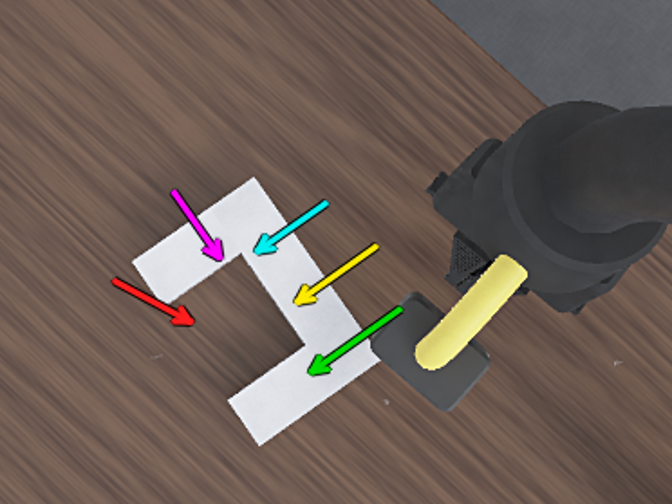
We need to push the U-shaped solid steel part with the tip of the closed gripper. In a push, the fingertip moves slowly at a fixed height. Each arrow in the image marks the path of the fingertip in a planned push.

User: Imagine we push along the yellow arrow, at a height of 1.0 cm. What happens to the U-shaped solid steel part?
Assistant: It slides, and turns clockwise by about 5° (seen from above).

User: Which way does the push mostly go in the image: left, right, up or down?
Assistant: left

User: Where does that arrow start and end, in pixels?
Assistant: From (375, 246) to (298, 301)
